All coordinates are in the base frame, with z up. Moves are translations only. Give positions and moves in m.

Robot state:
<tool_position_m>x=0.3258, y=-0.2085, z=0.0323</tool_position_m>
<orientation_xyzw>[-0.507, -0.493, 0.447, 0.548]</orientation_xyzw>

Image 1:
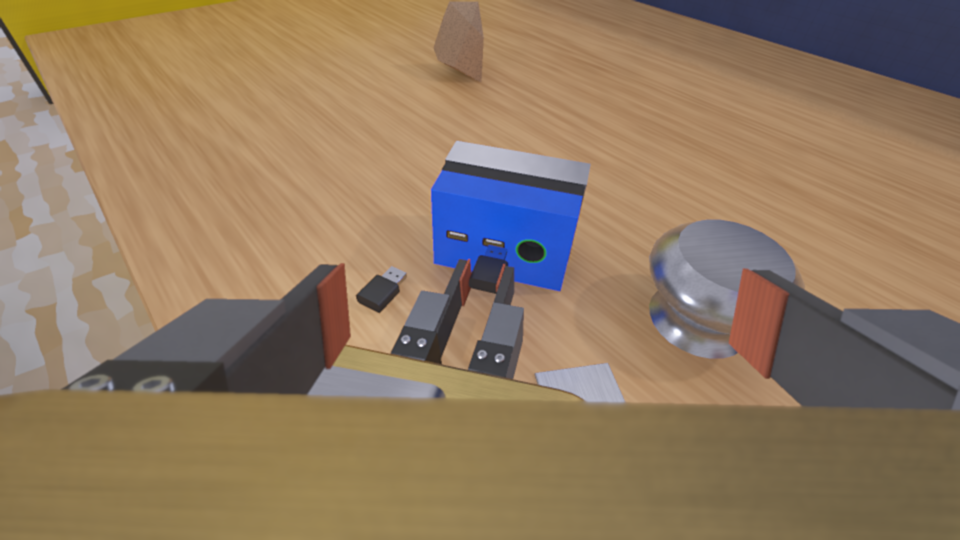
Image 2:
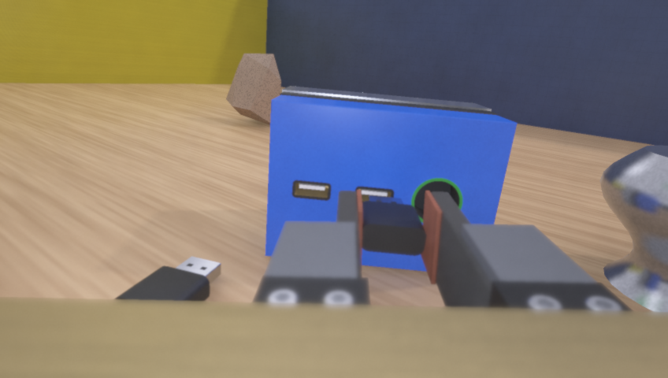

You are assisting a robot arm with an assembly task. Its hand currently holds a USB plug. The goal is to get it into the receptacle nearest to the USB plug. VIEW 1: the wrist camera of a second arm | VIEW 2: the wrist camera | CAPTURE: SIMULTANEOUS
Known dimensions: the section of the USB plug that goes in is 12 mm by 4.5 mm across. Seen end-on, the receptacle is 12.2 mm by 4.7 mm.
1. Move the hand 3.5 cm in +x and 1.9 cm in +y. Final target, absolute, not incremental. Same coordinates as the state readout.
x=0.3608, y=-0.1895, z=0.0323
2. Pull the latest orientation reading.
[-0.507, -0.493, 0.447, 0.548]
